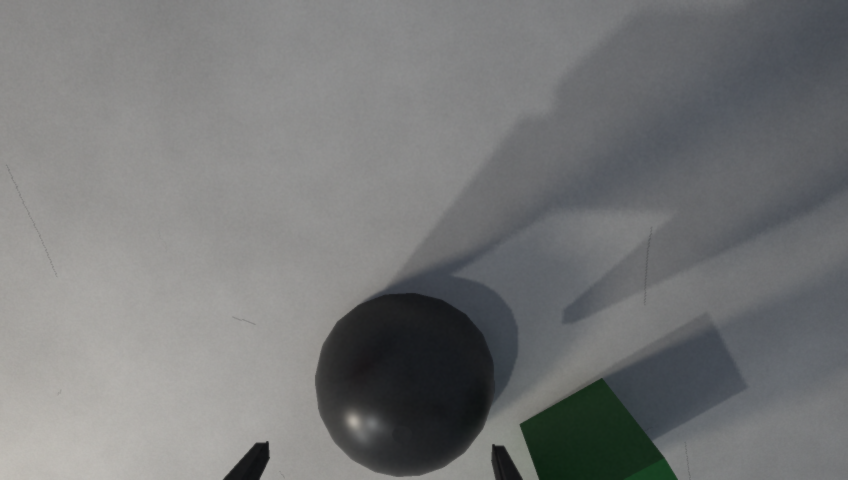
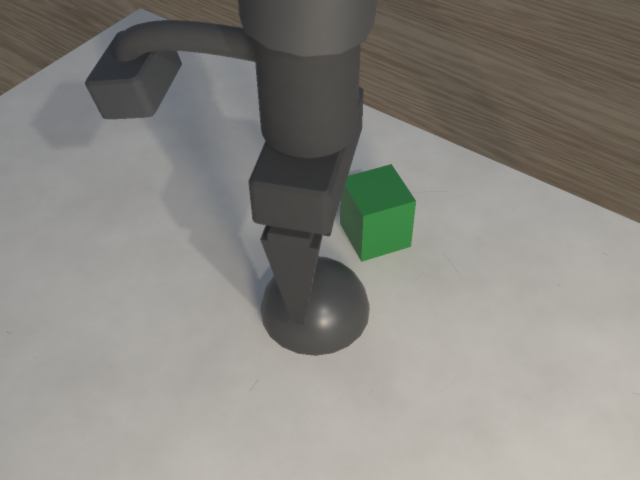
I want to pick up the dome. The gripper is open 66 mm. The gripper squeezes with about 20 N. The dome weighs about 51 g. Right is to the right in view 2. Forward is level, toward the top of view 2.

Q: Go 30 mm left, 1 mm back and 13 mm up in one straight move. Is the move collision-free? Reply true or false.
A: true
